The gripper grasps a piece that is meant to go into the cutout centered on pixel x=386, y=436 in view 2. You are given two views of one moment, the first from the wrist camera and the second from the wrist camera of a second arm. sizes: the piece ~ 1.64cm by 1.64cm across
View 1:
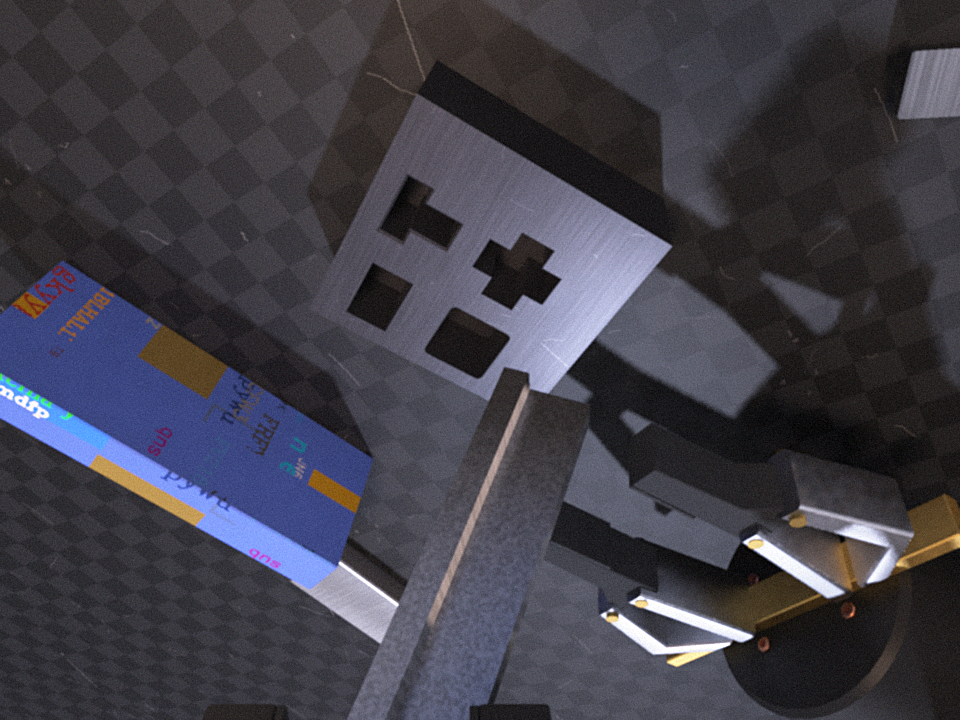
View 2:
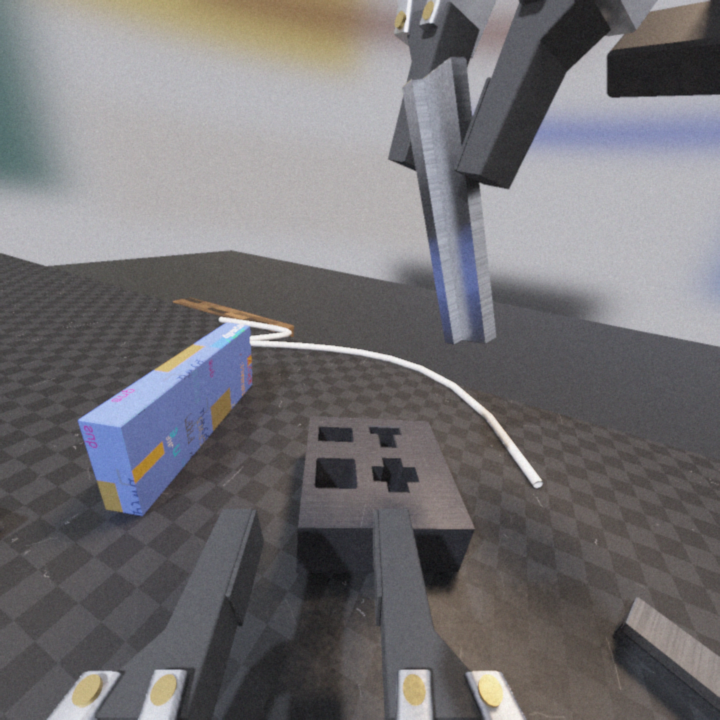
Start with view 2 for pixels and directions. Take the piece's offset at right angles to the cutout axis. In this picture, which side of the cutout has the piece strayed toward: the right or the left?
It has strayed toward the right.
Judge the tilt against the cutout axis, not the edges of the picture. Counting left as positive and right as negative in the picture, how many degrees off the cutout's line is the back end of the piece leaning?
20.8°
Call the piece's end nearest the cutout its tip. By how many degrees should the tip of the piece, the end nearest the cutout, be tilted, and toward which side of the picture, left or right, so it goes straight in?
20.8° to the left
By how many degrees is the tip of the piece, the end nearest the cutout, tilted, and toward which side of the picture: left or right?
20.8° to the right
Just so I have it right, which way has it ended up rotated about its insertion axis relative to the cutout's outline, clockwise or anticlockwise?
Anticlockwise
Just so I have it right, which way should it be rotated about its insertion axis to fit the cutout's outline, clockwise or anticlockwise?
Clockwise
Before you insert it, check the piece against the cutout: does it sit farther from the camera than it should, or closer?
Closer
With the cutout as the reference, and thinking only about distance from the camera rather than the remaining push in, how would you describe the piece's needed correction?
Further from the camera
